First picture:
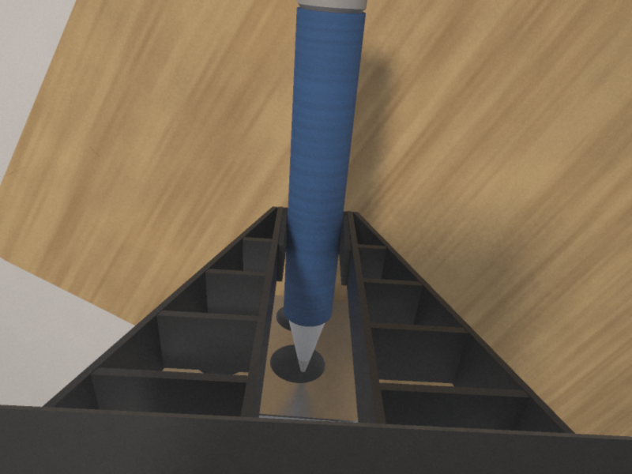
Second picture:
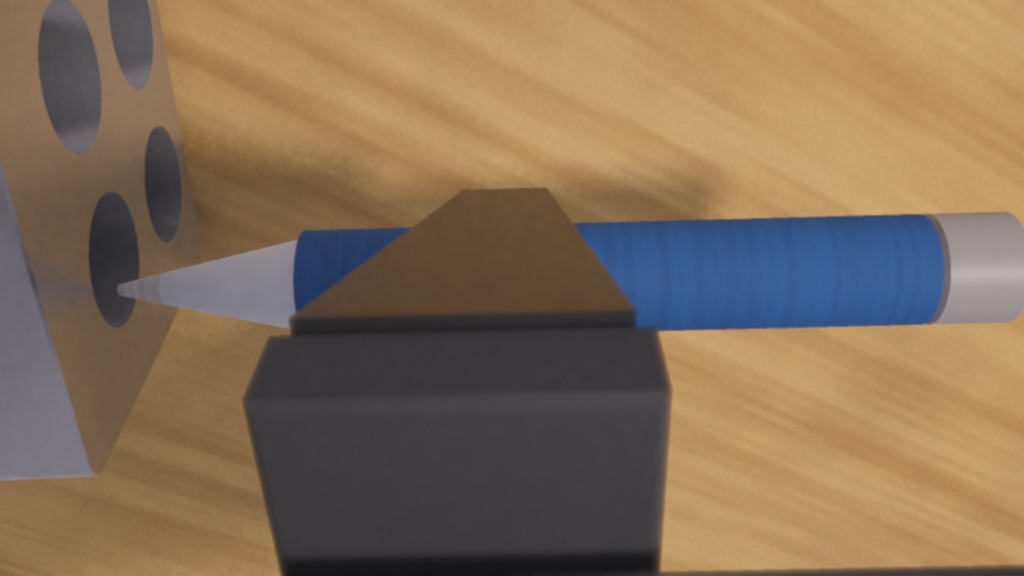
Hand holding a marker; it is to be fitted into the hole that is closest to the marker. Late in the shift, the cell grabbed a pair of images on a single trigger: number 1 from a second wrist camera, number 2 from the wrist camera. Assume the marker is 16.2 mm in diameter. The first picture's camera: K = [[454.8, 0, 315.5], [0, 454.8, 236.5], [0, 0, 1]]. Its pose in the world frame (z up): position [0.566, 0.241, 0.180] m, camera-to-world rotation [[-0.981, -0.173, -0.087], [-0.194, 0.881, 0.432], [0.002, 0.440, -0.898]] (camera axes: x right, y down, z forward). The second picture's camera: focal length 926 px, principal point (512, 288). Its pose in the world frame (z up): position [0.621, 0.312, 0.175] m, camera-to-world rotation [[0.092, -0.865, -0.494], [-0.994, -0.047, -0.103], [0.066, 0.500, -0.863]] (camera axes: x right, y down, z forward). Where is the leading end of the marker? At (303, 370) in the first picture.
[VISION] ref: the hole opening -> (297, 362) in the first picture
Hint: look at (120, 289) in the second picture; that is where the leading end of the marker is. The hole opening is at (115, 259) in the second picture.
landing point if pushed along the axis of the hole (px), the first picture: (302, 374)
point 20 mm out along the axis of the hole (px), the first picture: (302, 319)
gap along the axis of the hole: 2 mm
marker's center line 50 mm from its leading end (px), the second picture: (457, 281)
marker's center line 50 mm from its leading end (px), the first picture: (312, 253)
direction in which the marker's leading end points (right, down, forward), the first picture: [-0.07, 0.86, 0.50]
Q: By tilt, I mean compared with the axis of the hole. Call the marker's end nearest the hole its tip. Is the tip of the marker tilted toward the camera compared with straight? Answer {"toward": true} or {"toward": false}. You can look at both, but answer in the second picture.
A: {"toward": false}
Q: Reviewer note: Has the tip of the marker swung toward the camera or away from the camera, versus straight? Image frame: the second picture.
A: The tip has swung 5° away from the camera.
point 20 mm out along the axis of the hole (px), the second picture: (249, 256)
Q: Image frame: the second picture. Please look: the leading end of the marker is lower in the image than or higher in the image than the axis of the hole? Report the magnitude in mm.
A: lower, 5 mm
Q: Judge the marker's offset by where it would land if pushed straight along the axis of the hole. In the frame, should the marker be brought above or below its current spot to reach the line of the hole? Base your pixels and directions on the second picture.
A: Above
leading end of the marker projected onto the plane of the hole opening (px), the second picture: (106, 290)
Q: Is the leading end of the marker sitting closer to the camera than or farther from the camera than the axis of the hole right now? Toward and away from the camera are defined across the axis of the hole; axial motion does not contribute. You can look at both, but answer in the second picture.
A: closer
